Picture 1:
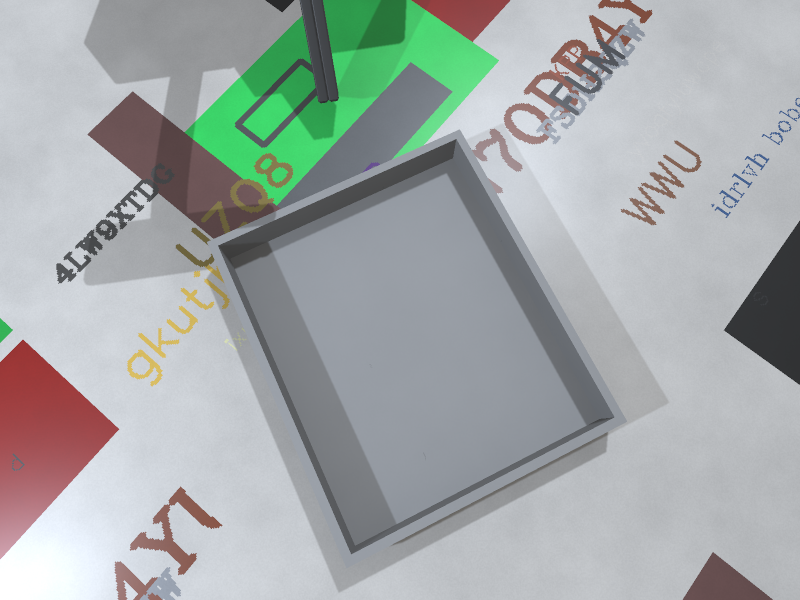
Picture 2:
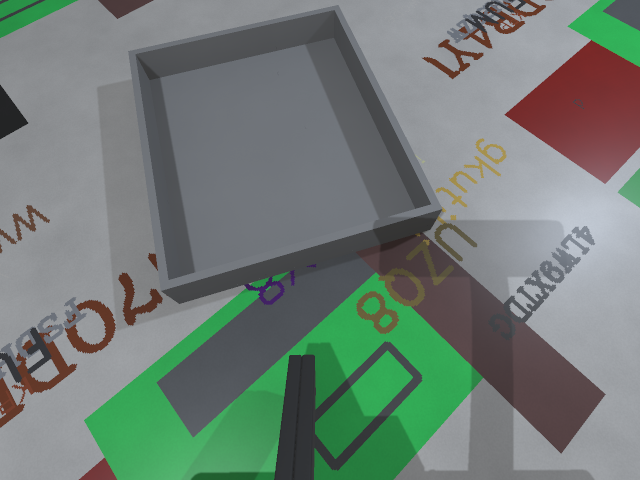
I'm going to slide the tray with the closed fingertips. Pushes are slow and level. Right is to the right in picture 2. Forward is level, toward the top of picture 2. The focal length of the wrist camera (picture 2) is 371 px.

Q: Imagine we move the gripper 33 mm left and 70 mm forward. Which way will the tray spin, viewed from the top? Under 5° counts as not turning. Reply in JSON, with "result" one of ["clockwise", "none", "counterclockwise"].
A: {"result": "clockwise"}

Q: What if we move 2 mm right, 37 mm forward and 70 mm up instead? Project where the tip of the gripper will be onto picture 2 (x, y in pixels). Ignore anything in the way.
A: (296, 216)
